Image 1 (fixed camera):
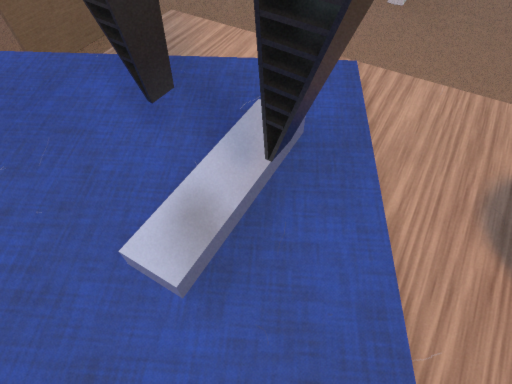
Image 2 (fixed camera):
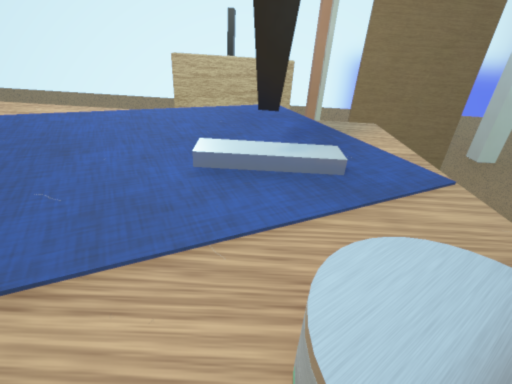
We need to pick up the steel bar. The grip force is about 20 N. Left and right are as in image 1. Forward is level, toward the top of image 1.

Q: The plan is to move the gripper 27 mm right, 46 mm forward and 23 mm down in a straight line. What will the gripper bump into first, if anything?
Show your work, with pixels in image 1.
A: Path of the gripper's tip: [215, 119] to [271, 96]
Height above the table: 54 mm to 31 mm
Nothing is in the way.
Answer: Nothing
